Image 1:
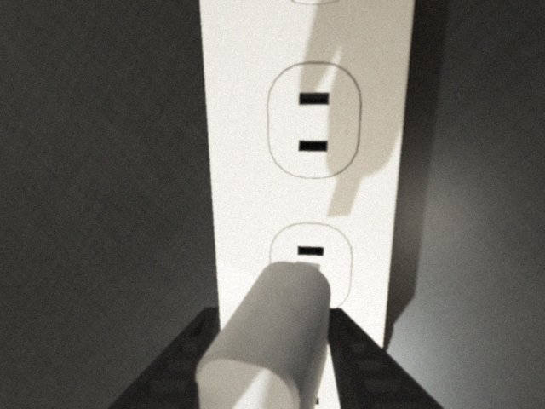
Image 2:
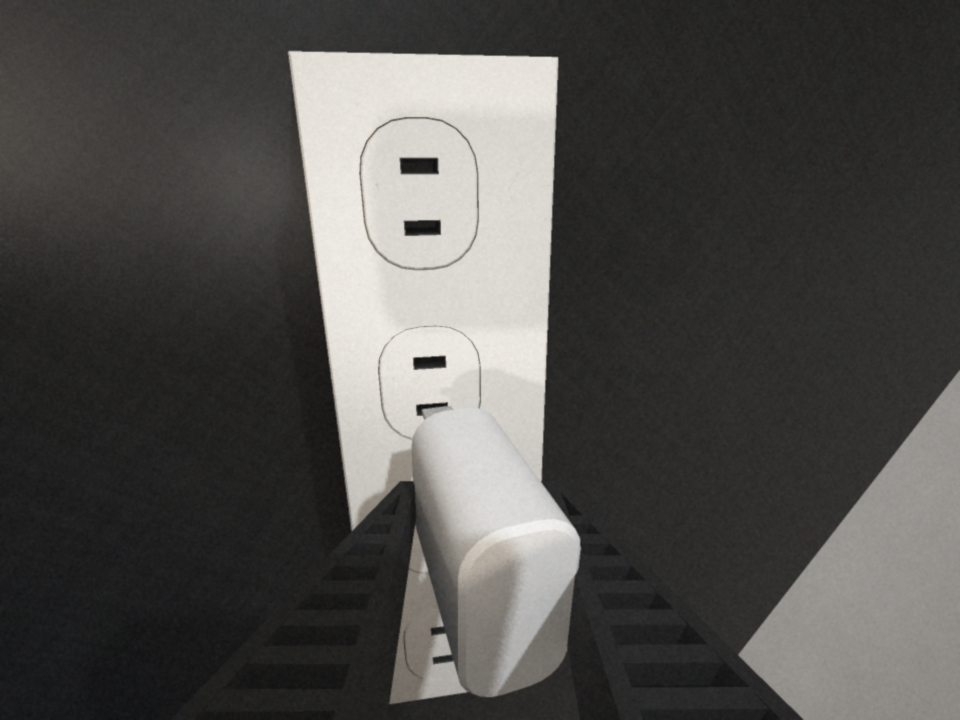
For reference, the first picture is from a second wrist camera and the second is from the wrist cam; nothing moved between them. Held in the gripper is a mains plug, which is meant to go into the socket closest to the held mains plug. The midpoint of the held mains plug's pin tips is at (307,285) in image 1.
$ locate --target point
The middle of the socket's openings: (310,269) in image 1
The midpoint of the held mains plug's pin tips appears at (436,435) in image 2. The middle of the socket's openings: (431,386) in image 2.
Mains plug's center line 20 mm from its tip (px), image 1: (289,329)
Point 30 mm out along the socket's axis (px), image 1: (306,329)
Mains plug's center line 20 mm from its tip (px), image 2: (461,489)
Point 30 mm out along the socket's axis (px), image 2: (438,448)
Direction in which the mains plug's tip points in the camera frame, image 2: [-0.31, -0.35, 0.88]
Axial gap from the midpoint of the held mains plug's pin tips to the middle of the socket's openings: 1.71 cm
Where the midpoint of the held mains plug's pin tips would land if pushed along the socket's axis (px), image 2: (432,402)
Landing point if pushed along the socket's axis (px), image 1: (309,256)

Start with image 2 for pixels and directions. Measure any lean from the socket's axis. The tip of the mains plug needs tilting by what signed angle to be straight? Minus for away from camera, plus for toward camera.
-2°

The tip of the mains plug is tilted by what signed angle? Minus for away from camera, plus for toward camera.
+2°

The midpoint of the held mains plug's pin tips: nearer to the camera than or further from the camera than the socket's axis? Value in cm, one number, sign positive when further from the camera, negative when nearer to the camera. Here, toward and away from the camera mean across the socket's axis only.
0.44

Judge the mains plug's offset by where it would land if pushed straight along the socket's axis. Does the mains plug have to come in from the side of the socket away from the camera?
Yes

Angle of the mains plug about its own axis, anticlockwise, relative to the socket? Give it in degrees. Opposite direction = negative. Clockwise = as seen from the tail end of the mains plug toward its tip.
-1
